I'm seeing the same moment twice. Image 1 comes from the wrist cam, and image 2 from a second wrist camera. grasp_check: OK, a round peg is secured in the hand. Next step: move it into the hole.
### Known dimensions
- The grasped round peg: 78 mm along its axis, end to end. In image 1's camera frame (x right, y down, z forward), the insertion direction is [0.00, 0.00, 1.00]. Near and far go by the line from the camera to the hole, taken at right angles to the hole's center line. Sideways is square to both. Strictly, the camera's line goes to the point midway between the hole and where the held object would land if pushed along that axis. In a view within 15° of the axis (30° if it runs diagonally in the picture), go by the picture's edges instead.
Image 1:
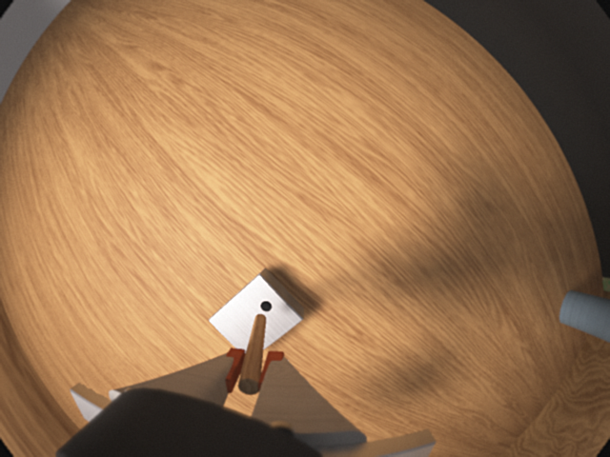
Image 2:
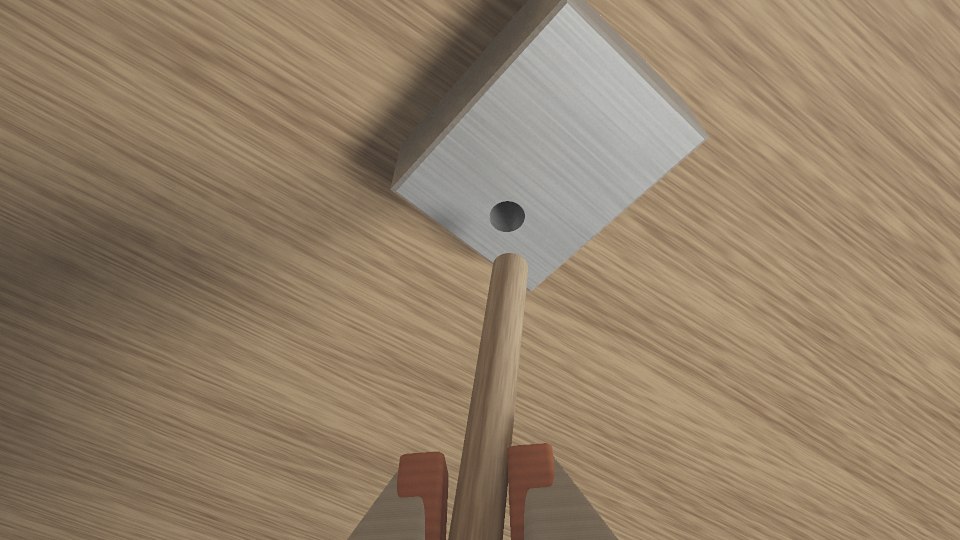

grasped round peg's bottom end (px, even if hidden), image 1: (260, 318)
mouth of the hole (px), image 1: (266, 306)
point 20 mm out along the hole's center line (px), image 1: (261, 315)
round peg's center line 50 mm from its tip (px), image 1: (254, 353)
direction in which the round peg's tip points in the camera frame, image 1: [-0.12, 0.05, 0.99]
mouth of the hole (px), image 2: (507, 216)
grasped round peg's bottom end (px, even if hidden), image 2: (510, 264)
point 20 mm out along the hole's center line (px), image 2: (510, 260)
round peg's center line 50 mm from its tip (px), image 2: (487, 447)
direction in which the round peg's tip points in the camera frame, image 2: [0.12, -0.62, 0.78]
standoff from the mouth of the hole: 23.0 mm
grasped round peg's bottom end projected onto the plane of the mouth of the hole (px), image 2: (506, 213)
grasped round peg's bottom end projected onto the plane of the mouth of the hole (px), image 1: (266, 307)

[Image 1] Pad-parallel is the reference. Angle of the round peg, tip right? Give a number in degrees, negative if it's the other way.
-7

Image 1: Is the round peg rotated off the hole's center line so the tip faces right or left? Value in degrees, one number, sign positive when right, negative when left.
-5

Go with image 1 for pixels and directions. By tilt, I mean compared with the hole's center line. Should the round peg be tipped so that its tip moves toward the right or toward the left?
Its tip should move toward the right.

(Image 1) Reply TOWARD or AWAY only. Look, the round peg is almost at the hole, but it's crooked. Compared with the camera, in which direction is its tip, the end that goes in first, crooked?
AWAY

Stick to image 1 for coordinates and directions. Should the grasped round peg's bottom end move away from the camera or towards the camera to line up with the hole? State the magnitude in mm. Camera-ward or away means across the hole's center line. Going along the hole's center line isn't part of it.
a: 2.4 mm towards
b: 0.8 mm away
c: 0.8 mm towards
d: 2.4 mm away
c

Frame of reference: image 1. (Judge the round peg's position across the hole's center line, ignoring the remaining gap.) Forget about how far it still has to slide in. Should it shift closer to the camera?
Yes
